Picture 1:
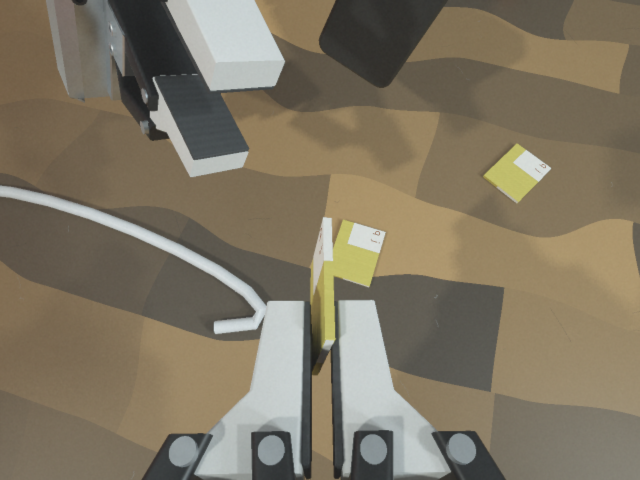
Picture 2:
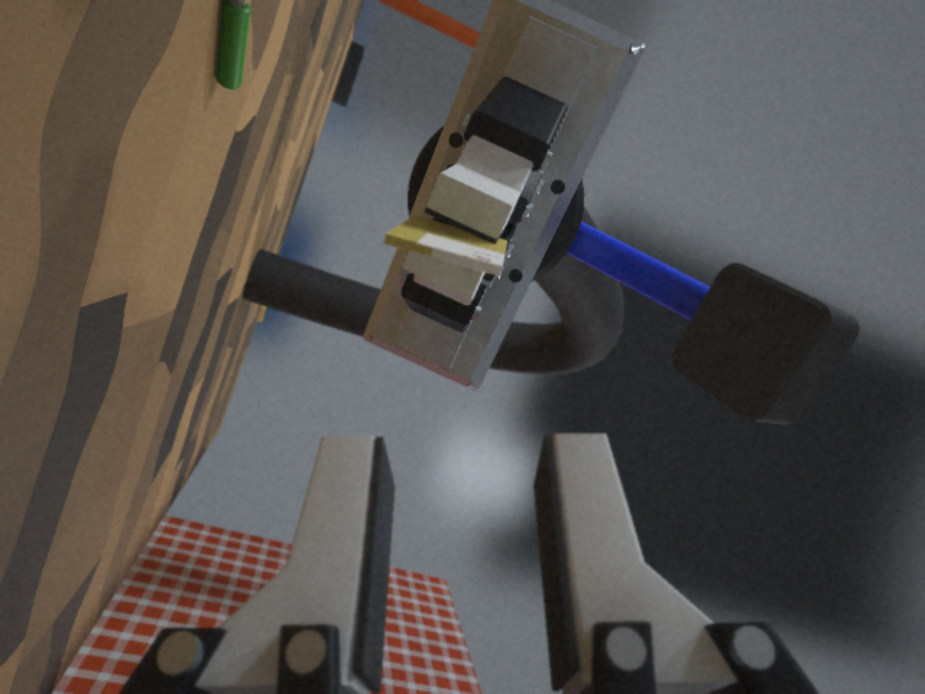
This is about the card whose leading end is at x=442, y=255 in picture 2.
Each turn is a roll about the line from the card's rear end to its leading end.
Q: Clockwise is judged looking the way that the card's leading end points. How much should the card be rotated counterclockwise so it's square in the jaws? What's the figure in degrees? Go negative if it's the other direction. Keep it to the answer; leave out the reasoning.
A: 9
